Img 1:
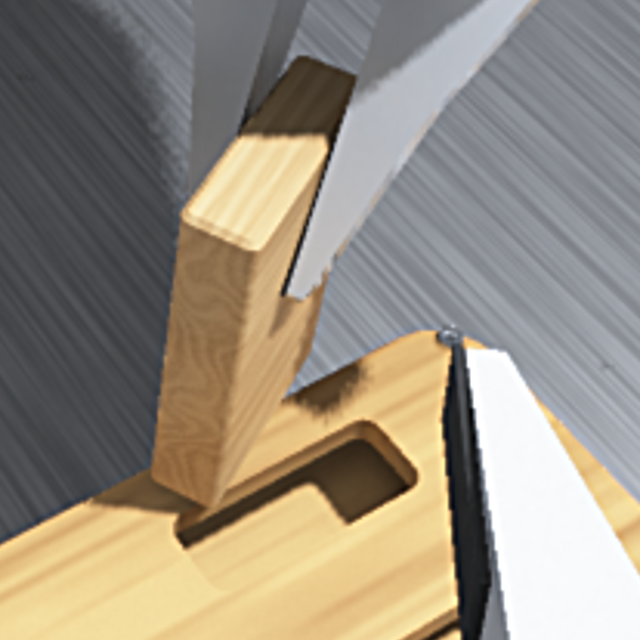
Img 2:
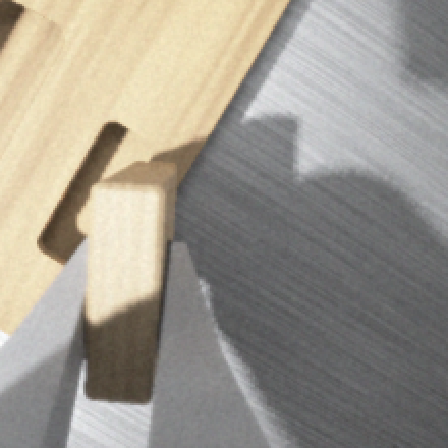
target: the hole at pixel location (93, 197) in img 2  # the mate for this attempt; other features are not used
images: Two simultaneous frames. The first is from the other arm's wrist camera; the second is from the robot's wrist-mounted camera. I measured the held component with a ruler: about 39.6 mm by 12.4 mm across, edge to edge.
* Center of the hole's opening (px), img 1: [297, 501]
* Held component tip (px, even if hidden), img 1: [233, 412]
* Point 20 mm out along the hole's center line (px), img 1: [314, 434]
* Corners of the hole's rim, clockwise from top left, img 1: [164, 523], [368, 413], [427, 480], [220, 598]
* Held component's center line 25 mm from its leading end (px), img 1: [248, 324]
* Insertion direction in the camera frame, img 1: [-0.03, 0.67, 0.74]
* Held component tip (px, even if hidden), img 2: [151, 233]
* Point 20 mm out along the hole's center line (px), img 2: [80, 206]
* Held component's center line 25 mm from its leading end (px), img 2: [143, 251]
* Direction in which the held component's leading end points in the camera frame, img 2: [0.11, -0.11, 0.99]
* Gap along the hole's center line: 3 mm
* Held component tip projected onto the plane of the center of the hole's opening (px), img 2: [151, 231]
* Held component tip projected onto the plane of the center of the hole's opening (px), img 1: [231, 421]

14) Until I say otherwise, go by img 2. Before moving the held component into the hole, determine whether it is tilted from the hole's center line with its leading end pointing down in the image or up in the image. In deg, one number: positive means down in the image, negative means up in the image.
0

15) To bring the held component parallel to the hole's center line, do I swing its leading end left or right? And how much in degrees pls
0 degrees

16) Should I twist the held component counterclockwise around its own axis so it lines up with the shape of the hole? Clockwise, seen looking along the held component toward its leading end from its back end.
No

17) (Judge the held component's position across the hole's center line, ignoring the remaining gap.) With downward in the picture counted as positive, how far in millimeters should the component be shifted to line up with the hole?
-9 mm

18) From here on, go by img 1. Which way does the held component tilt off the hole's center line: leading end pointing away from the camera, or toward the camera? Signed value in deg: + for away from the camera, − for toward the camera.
0

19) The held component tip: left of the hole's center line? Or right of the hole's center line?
Left

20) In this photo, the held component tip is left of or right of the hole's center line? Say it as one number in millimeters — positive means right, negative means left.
-14
